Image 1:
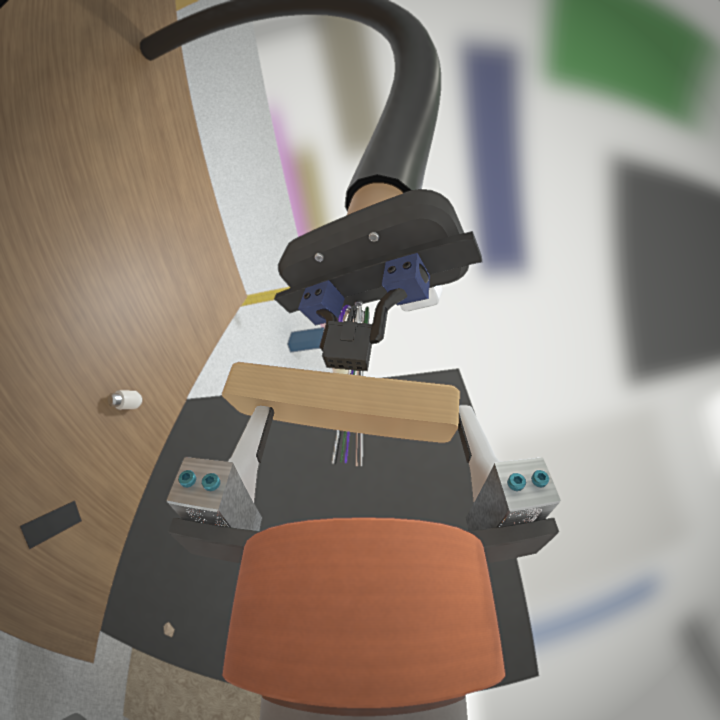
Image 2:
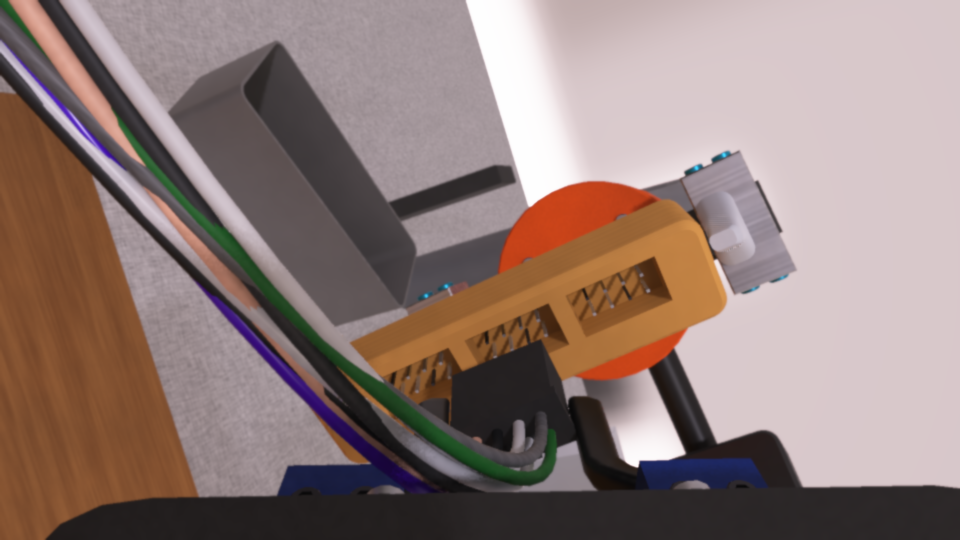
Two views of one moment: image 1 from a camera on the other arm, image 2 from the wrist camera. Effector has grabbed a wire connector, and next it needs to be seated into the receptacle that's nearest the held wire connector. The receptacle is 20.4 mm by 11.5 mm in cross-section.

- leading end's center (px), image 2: x=507, y=376
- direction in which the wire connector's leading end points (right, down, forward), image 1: [-0.15, 0.87, -0.47]
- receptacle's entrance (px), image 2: x=517, y=342
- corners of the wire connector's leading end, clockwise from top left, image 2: x=452, y=374, x=540, y=338, x=561, y=379, x=475, y=413

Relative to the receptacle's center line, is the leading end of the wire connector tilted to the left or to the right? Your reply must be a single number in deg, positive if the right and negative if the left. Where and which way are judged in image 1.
1

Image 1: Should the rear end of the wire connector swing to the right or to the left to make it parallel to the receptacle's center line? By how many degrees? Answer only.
1 deg right
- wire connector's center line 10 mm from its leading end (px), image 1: x=348, y=345

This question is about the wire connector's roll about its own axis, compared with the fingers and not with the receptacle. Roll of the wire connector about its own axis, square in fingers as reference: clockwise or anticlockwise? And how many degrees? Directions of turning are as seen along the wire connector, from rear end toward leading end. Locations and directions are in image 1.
25 deg anticlockwise
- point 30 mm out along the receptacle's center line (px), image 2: x=529, y=426
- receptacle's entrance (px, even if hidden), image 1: x=347, y=388
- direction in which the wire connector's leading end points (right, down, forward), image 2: [-0.01, -0.41, 0.91]
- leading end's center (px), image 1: x=345, y=364
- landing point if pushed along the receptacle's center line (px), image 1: x=340, y=387
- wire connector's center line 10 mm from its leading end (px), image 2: x=509, y=406

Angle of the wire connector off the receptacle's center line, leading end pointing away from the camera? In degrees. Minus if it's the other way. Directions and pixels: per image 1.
0

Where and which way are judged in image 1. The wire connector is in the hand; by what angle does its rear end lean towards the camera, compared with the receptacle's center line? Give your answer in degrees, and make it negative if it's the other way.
0
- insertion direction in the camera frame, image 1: [-0.16, 0.86, -0.48]

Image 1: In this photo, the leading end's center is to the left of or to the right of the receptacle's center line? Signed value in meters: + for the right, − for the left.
-0.0032
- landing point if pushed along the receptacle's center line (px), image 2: x=503, y=348
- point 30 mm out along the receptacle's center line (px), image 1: x=359, y=331
